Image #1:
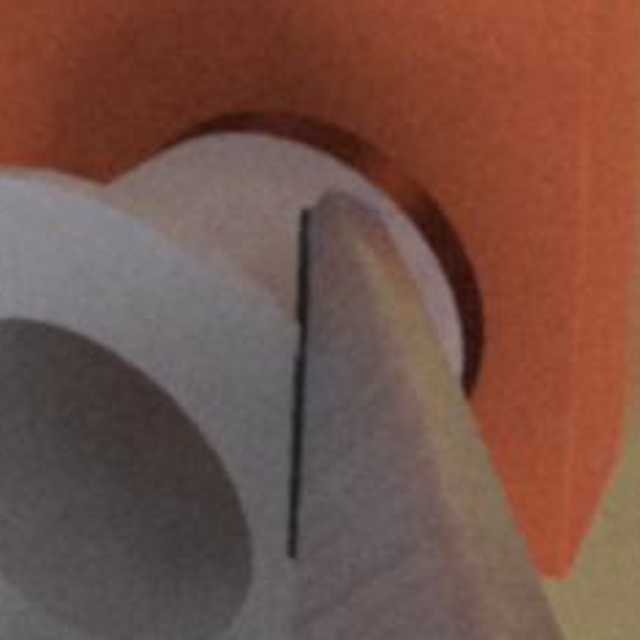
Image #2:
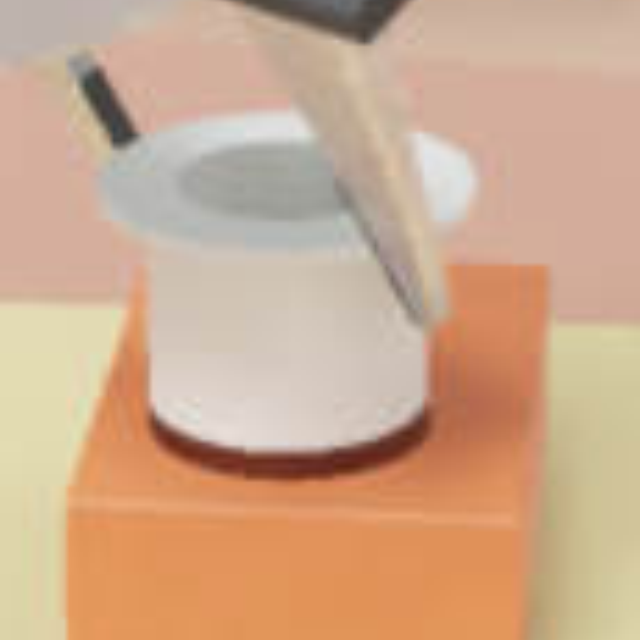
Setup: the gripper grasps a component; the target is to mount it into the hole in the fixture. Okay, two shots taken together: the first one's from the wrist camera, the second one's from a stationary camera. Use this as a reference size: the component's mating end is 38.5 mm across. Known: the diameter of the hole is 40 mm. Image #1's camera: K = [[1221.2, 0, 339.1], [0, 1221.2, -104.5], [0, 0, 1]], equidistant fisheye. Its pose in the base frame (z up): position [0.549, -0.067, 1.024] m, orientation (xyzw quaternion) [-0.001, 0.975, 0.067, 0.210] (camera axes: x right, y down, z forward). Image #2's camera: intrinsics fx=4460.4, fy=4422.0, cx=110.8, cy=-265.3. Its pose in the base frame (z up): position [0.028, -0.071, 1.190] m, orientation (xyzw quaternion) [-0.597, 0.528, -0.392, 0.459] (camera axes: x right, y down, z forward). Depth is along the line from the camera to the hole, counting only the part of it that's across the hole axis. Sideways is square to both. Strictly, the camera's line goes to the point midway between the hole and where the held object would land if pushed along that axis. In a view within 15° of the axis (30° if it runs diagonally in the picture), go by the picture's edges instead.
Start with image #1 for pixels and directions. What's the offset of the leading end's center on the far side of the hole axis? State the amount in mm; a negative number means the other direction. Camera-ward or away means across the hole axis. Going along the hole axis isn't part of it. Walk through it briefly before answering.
Image #1: leading end at (270, 322), hole at (290, 302)
Image #2: leading end at (287, 392), hole at (289, 420)
Let g be the gap along the axis, d the offset away from image #1's camera, and s the offset downward in image #1
s ≈ 0.1 mm
In image #1 it looks 2.7 mm out along the axis: 0.61 g + 0.79 d = 2.7
In image #2 it looks 3.8 mm out along the axis: 0.91 g + 0.31 d - 0.28 s = 3.8
Solving: g = 4.1 mm, d = 0.2 mm
=> 0.2

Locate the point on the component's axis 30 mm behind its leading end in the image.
(90, 482)

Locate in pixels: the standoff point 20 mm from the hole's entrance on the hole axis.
(185, 397)

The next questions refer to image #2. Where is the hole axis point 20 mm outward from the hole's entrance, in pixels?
(288, 288)

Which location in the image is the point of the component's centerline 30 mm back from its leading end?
(285, 193)

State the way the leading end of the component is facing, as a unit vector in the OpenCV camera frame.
[0.02, 0.96, 0.27]

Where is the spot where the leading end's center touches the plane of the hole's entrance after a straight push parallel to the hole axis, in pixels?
(287, 419)

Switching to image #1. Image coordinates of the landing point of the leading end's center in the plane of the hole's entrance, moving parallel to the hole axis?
(289, 305)

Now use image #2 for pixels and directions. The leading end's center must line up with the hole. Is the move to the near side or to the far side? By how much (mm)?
Near side, 0.1 mm
